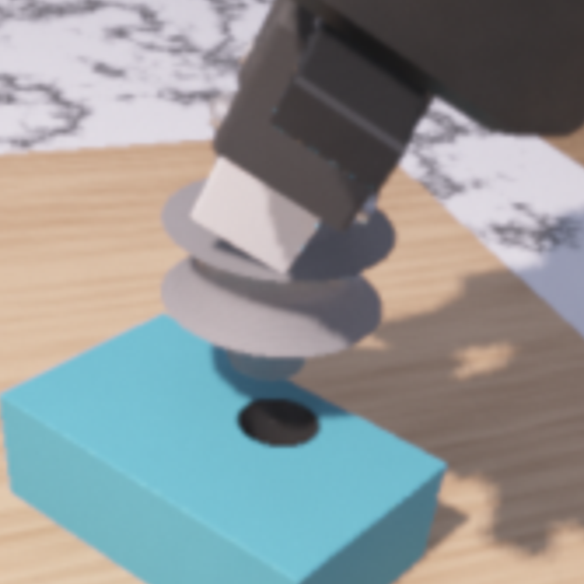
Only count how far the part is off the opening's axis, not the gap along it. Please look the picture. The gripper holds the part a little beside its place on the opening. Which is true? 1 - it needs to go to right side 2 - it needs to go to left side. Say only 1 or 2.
1
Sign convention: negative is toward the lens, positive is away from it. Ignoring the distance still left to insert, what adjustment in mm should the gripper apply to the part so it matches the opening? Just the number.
-10.2
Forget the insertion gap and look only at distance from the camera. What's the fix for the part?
Move it toward the camera.
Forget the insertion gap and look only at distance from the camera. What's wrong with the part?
Too far from the camera.
